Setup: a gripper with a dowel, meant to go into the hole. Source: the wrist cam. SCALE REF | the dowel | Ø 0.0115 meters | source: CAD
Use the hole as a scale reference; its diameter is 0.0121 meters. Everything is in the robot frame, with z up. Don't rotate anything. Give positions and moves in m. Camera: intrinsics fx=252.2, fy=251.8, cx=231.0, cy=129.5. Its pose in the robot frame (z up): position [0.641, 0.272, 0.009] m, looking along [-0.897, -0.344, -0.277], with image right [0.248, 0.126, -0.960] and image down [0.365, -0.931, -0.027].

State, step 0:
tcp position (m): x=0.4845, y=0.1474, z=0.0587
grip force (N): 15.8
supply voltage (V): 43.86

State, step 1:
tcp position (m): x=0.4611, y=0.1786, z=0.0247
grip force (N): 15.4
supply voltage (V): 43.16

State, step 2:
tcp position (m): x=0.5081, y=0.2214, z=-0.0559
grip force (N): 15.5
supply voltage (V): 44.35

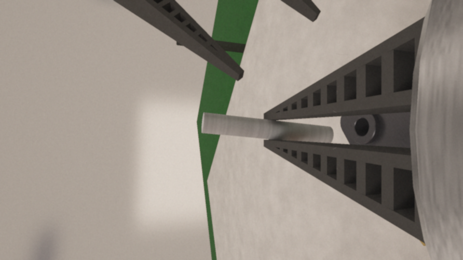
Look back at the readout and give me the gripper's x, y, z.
x=0.5081, y=0.2214, z=-0.0559
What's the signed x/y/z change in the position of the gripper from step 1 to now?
x=0.0470, y=0.0428, z=-0.0806
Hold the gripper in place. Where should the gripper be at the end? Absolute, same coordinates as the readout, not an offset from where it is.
x=0.5081, y=0.2214, z=-0.0559
